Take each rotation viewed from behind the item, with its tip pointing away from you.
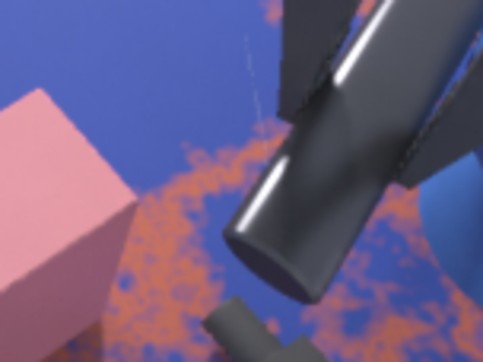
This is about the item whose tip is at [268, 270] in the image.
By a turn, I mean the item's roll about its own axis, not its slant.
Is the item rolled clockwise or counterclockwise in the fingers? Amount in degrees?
14 degrees counterclockwise
